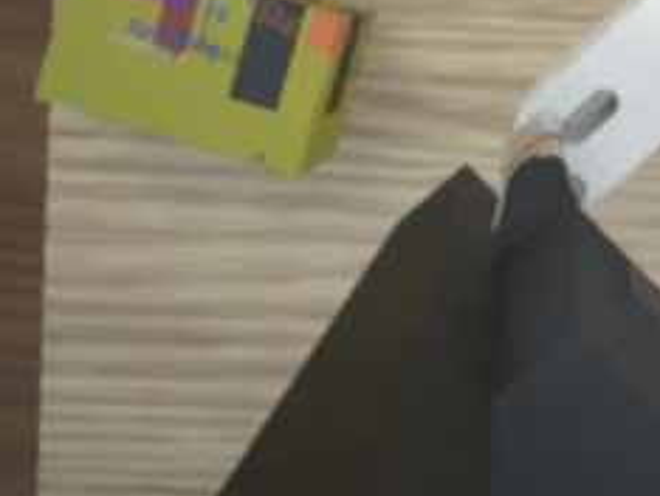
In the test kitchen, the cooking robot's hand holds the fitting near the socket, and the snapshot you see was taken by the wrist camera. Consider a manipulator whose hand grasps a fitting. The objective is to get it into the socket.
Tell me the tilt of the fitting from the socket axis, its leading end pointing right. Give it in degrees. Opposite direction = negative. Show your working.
Leading end at (531, 135)
50 mm back along its center line: (539, 271)
If it were straight, that would be at (510, 212)
The difference has a component of 28.5 px right
At about 7.93 px/mm, that's 28.5 / 7.93 = 3.6 mm
Its back end leans asin(3.6 / 50) = 4° that way, so its leading end points left
Answer: -4

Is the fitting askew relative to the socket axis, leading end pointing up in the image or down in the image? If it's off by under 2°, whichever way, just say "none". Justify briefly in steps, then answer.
Leading end at (531, 135)
50 mm back along its center line: (539, 271)
If it were straight, that would be at (510, 212)
The difference has a component of 60.4 px down in the image
At about 8.01 px/mm, that's 60.4 / 8.01 = 7.5 mm
Its back end leans asin(7.5 / 50) = 9° that way, so its leading end points up in the image
Answer: up

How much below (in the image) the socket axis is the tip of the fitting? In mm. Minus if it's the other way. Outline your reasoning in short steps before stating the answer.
Leading end at (531, 135), socket at (589, 116)
Gap along the axis ≈ 5.0 mm
Pushed straight in, it lands at (532, 130)
Its miss has a component of 14.0 px down in the image
Scale that way ≈ 5.19 px/mm
Offset = 14.0 / 5.19 = 2.7 mm
Answer: 2.7

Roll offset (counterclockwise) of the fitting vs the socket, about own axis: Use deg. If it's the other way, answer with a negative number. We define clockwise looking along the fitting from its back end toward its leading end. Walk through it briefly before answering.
Across its leading end, its midline runs from (507, 156) to (554, 113)
Matched to the socket, that would run from (507, 156) to (555, 113)
So it's rolled about 1° counterclockwise
Answer: 1
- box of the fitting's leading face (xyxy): [503, 108, 558, 161]
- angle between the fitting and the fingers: 7°
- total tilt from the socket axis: 10°
